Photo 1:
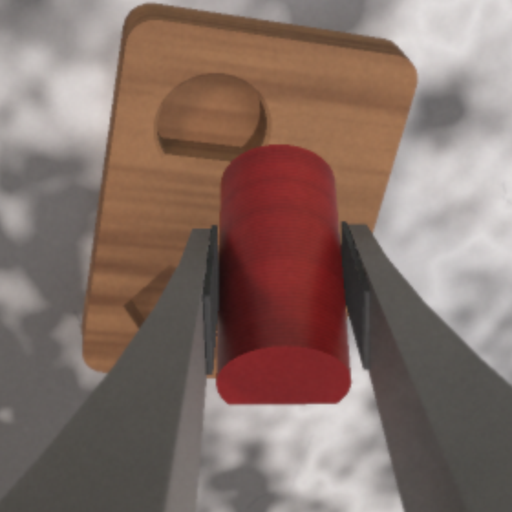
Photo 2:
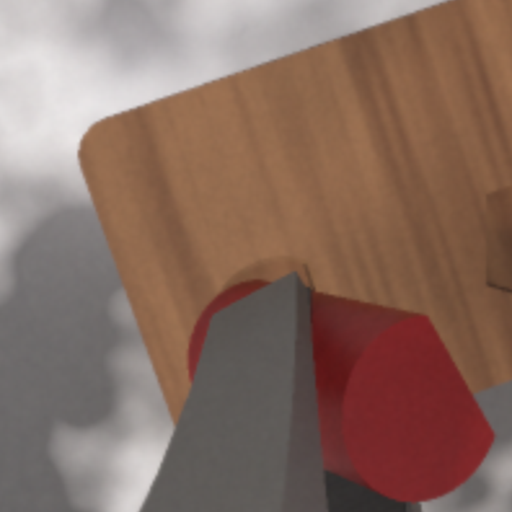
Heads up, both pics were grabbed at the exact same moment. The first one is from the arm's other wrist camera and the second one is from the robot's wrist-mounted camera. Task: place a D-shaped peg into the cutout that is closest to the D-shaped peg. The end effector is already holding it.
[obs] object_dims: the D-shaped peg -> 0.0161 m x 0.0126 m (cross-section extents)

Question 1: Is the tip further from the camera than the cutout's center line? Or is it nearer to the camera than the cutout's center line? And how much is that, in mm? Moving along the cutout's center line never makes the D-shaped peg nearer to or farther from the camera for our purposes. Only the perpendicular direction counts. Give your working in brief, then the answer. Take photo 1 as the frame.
Tip at [278, 186], cutout at [213, 129]
Gap along the axis ≈ 28.3 mm
Pushed straight in, it lands at [245, 106]
Its miss has a component of 10.3 px nearer to the camera
Scale that way ≈ 5.56 px/mm
Offset = 10.3 / 5.56 = 1.9 mm
Answer: Nearer, 1.9 mm
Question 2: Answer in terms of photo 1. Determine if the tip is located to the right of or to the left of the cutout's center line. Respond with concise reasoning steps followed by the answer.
Tip at [278, 186], cutout at [213, 129]
Gap along the axis ≈ 28.3 mm
Pushed straight in, it lands at [245, 106]
Its miss has a component of 38.3 px to the right
Scale that way ≈ 6.07 px/mm
Offset = 38.3 / 6.07 = 6.3 mm
Answer: Right
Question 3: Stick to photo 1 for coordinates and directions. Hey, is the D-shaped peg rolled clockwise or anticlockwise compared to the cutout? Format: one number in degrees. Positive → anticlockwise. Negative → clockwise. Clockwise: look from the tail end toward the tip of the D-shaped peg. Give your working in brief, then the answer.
Across its tip, its midline runs from [220, 186] to [335, 185]
Matched to the cutout, that would run from [221, 177] to [332, 194]
So it's rolled about 14° anticlockwise
Answer: 14
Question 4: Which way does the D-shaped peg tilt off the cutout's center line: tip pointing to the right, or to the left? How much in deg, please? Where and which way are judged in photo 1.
Right, 14°
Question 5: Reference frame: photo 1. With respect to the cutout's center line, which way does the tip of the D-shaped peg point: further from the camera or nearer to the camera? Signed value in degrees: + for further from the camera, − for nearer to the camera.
-15
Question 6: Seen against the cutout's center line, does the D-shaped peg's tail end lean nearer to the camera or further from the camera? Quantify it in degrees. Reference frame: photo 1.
Further, 15°
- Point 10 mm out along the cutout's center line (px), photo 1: [221, 155]
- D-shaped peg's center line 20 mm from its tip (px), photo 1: [281, 300]
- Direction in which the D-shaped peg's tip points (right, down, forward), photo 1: [-0.02, -0.77, 0.64]
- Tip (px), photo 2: [257, 354]
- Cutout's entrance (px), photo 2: [283, 333]
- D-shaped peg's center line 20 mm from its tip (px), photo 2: [351, 385]
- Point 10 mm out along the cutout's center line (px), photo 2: [293, 347]
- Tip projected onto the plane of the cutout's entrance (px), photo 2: [236, 312]
